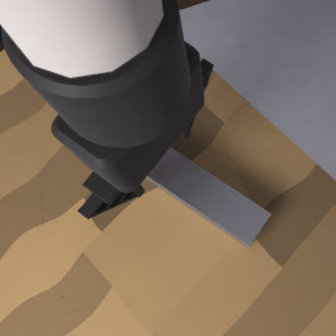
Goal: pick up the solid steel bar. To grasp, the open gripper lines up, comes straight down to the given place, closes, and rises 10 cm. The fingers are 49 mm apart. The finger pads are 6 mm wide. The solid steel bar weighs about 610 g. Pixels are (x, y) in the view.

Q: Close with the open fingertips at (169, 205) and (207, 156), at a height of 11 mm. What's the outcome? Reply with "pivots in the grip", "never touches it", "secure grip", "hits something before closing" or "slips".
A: secure grip
